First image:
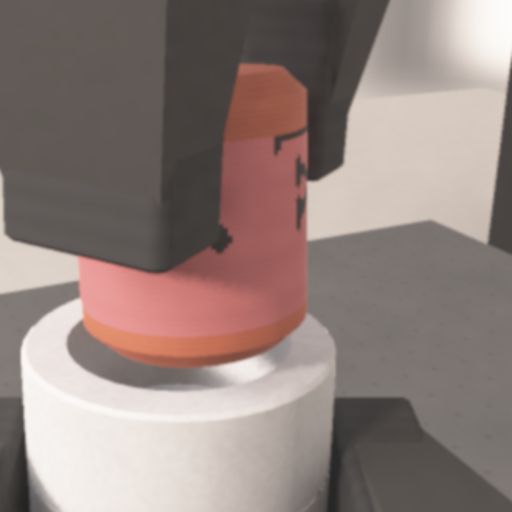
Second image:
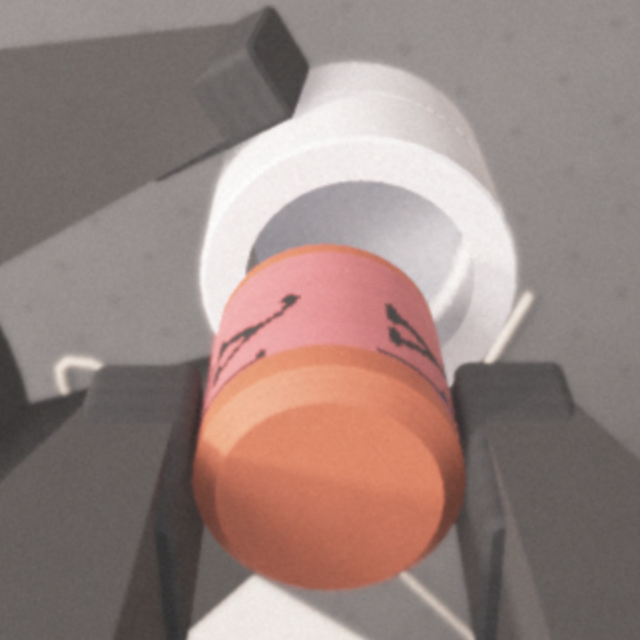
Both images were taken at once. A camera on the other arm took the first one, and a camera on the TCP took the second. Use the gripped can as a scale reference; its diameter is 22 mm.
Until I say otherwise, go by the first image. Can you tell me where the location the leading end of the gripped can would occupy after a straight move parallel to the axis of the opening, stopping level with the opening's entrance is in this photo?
[195, 357]
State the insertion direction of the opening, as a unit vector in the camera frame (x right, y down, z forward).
[0.00, 0.97, 0.26]
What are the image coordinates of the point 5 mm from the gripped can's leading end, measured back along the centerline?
[193, 280]
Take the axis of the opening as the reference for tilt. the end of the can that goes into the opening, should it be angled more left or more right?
left
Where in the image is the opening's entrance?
[178, 336]
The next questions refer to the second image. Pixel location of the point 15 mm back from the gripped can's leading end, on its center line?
[327, 420]
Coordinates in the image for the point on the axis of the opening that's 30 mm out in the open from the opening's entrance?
[374, 487]
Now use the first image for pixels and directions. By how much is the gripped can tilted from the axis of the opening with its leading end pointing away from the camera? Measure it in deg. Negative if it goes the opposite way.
-1
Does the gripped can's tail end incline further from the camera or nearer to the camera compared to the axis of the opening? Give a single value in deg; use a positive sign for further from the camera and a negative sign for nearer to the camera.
+1
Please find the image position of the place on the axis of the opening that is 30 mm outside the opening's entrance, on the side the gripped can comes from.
[178, 51]
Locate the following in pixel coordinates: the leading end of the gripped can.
[195, 327]
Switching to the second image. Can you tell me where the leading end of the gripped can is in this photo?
[326, 332]
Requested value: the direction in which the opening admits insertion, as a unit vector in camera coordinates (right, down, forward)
[0.01, -0.38, 0.92]
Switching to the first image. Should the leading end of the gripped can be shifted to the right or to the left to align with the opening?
Left
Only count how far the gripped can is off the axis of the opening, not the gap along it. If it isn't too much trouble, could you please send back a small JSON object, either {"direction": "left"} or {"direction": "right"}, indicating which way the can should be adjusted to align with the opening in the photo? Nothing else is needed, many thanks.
{"direction": "left"}
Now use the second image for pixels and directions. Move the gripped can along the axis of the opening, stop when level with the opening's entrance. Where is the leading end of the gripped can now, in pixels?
[326, 315]
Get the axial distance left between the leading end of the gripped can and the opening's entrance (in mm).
3.2
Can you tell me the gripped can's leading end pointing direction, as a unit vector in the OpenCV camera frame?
[0.01, -0.34, 0.94]
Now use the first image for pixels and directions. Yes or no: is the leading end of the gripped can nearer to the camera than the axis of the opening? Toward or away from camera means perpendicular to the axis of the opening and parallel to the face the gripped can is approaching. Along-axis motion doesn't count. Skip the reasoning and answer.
Yes
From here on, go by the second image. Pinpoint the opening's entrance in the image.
[359, 284]
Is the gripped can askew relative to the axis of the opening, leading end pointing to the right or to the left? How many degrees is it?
0°
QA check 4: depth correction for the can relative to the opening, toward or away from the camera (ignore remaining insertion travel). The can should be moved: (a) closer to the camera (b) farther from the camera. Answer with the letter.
a
